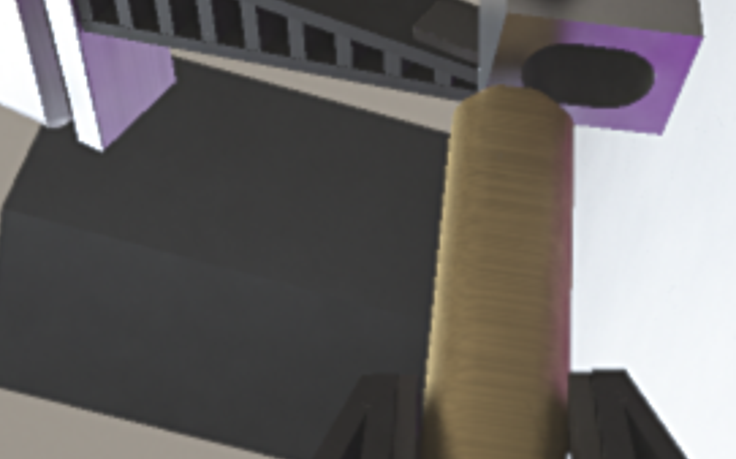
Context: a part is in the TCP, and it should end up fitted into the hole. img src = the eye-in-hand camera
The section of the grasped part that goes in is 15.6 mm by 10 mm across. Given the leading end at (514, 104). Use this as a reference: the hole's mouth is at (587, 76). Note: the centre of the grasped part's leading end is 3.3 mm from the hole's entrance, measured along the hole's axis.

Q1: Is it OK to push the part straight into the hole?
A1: No. Tilt the part's back end 3 degrees right and 6 degrees farther from the camera, pivoting on its leading end. Shift the part 9.4 mm right and 0.9 mm closer to the camera. Then slide it straight in.
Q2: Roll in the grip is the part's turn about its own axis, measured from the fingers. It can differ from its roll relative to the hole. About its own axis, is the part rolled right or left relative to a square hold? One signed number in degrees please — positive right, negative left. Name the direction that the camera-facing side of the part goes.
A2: 10
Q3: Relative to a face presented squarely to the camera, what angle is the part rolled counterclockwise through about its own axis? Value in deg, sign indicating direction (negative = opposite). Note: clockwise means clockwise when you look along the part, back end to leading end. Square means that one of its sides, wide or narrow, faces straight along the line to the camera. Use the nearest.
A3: -7
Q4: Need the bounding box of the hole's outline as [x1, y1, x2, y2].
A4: [520, 42, 654, 109]
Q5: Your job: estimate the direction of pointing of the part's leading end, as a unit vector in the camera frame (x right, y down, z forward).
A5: [0.07, -0.71, 0.70]
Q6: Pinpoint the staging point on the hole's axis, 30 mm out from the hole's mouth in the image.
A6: (598, 269)
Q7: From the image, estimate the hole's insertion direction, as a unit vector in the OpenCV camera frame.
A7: [0.01, -0.79, 0.62]
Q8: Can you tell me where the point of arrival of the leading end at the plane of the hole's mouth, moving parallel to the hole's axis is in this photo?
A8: (514, 84)
